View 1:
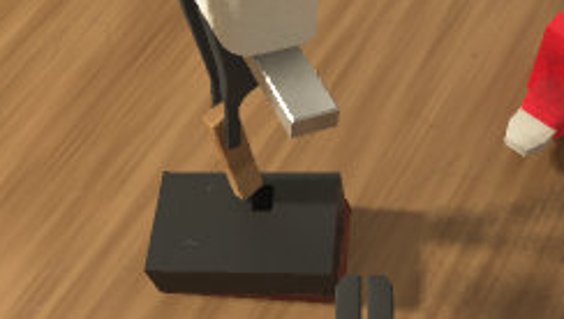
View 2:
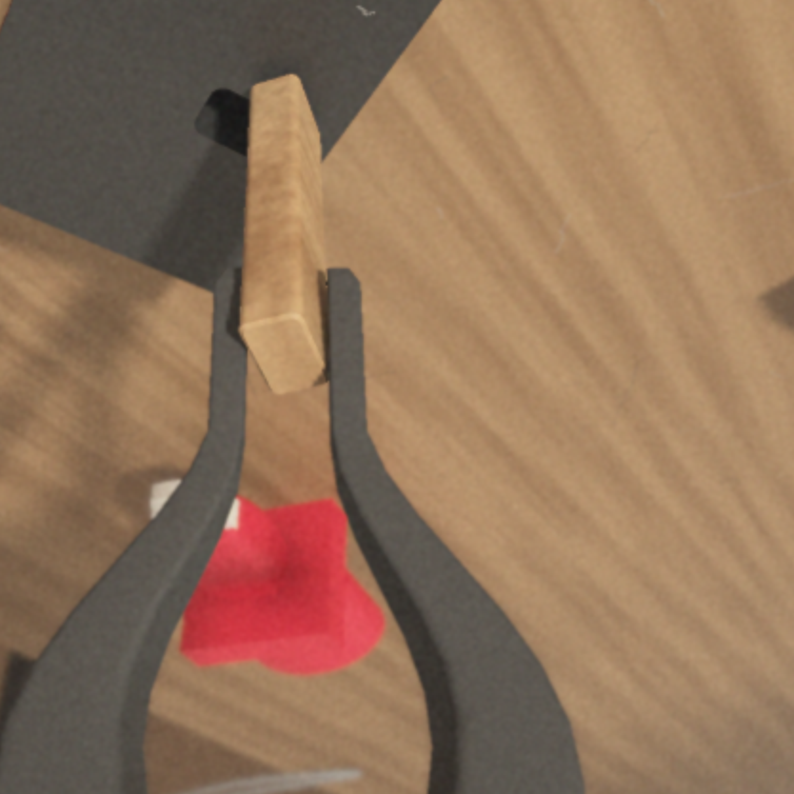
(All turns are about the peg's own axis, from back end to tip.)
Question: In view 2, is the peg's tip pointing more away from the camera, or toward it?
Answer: Away

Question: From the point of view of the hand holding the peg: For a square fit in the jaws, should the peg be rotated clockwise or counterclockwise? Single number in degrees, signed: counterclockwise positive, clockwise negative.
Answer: -18

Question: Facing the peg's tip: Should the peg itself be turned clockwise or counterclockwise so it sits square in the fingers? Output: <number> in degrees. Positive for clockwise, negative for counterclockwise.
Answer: -18

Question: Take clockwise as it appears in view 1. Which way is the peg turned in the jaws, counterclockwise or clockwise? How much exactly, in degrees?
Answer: Counterclockwise, 18°
